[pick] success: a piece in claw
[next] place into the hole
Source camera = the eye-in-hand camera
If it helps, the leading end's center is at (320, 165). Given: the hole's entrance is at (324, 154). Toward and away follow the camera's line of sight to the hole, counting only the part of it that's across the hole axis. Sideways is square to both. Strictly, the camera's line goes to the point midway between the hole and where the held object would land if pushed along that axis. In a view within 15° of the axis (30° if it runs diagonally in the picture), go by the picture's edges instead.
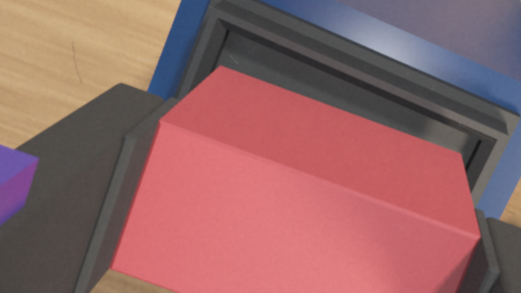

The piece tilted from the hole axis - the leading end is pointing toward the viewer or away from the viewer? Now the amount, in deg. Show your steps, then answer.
Leading end at (320, 165)
30 mm back along its center line: (300, 229)
If it were straight, that would be at (288, 245)
The difference has a component of 18.9 px toward the viewer
At about 6.48 px/mm, that's 18.9 / 6.48 = 2.9 mm
Its rear end leans asin(2.9 / 30) = 6° that way, so its leading end points away from the viewer
Answer: 6° away
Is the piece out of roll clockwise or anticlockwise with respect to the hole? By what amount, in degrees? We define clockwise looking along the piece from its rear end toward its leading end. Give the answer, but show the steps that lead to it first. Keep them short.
Across its leading end, its midline runs from (203, 122) to (436, 207)
Matched to the hole, that would run from (205, 117) to (433, 213)
So it's rolled about 3° anticlockwise
Answer: 3° anticlockwise
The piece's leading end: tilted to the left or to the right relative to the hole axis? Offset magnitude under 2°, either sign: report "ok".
ok
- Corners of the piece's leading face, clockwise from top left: (222, 68), (457, 154), (415, 259), (184, 176)
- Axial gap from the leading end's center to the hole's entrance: 5.0 mm
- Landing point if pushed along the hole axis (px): (324, 154)
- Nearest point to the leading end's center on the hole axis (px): (320, 164)
